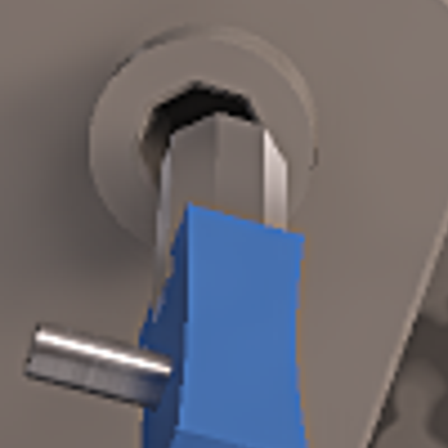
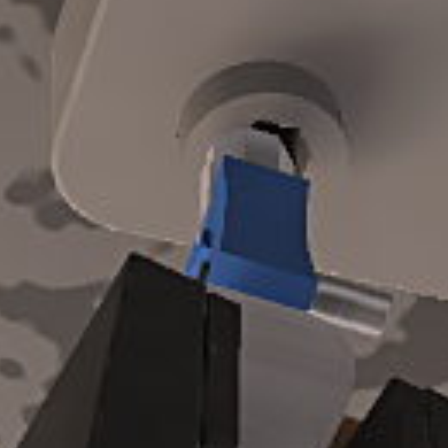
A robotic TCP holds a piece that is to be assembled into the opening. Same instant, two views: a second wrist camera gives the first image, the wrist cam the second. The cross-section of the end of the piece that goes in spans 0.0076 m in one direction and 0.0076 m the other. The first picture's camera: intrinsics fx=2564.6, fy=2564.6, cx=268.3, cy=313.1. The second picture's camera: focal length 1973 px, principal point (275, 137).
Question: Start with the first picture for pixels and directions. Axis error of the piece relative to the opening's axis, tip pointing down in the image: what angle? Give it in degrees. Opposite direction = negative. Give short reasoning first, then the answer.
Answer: Tip at (223, 161)
20 mm back along its center line: (219, 336)
If it were straight, that would be at (191, 239)
The difference has a component of 101.6 px down in the image
At about 16.41 px/mm, that's 101.6 / 16.41 = 6.2 mm
Its rear end leans asin(6.2 / 20) = 18° that way, so its tip points up in the image
=> -18
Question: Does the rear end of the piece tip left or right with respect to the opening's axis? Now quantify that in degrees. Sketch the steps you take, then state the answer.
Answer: Tip at (223, 161)
20 mm back along its center line: (219, 336)
If it were straight, that would be at (191, 239)
The difference has a component of 24.7 px right
At about 16.99 px/mm, that's 24.7 / 16.99 = 1.5 mm
Its rear end leans asin(1.5 / 20) = 4° that way, so its tip points left
=> Right, 4°
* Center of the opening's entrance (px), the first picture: (200, 150)
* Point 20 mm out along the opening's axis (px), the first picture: (167, 225)
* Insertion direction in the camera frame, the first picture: [0.07, -0.28, 0.96]
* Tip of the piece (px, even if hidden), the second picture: (248, 167)
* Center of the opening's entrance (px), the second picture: (264, 162)
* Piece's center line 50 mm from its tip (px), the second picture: (246, 410)
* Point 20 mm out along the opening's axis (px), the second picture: (285, 307)
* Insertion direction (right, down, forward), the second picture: [-0.09, -0.58, 0.81]
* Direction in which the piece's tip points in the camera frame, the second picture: [-0.01, -0.30, 0.95]
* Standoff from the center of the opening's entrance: 1.3 mm
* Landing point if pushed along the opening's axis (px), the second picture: (247, 159)
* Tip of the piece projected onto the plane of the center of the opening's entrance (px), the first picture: (224, 157)
